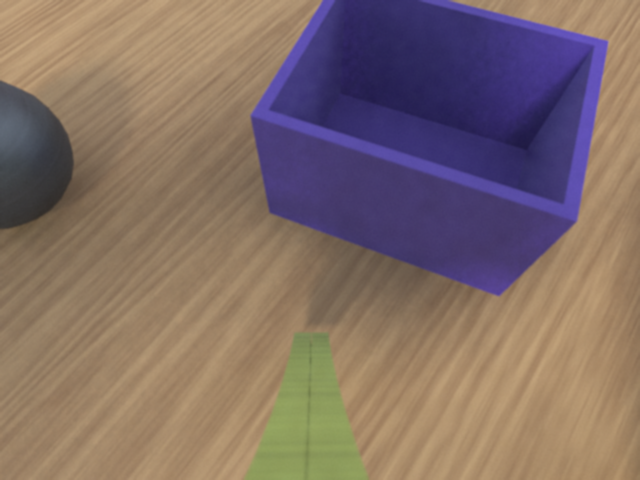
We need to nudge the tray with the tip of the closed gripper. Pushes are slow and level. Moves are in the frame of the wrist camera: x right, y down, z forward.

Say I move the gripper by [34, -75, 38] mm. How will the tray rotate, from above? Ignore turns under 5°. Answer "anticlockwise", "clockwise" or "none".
clockwise
